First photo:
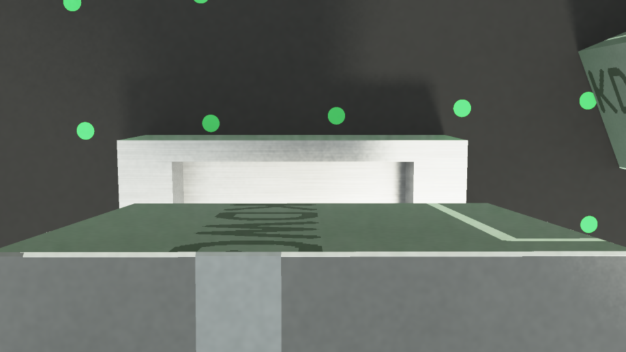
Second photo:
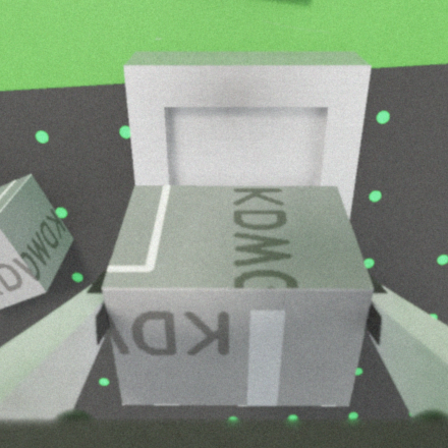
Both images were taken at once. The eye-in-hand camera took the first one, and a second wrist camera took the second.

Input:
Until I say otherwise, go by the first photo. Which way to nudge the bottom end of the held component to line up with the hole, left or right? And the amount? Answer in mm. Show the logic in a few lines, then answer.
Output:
Leading end at [311, 318], hole at [293, 243]
Gap along the axis ≈ 63.4 mm
Pushed straight in, it lands at [311, 236]
Its miss has a component of 17.8 px right
Scale that way ≈ 3.7 px/mm
Offset = 17.8 / 3.7 = 4.8 mm
So: Left, 4.8 mm
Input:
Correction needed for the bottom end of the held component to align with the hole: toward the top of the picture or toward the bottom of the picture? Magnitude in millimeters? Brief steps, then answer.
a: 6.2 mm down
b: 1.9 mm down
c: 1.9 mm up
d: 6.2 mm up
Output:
Leading end at [311, 318], hole at [293, 243]
Gap along the axis ≈ 63.4 mm
Pushed straight in, it lands at [311, 236]
Its miss has a component of 7.0 px toward the top of the picture
Scale that way ≈ 3.63 px/mm
Offset = 7.0 / 3.63 = 1.9 mm
So: b
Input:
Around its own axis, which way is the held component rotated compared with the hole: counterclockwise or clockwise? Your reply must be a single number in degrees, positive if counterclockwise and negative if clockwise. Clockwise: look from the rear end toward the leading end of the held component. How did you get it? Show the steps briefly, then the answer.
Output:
Across its leading end, its midline runs from [136, 318] to [485, 317]
Matched to the hole, that would run from [136, 318] to [485, 317]
So it's rolled about 0°
So: 0
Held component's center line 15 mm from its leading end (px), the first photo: [311, 347]
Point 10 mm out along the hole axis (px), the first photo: [292, 252]
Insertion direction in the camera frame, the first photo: [0.00, -0.12, 0.99]
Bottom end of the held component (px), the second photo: [235, 240]
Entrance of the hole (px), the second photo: [245, 161]
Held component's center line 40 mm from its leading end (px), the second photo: [236, 329]
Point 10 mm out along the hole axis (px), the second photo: [245, 170]
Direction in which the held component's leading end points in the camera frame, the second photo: [0.01, -0.58, 0.81]
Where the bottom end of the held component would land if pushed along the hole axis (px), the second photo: [233, 165]
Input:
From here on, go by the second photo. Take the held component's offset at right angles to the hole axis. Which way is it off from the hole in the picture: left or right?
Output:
Left
